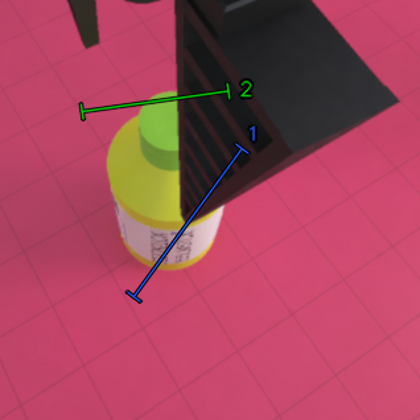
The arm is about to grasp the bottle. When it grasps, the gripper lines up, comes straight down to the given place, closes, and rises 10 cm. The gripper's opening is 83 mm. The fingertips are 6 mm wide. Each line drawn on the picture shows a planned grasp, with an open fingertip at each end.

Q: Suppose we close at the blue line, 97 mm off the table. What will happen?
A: The fingers miss it, and close on air.
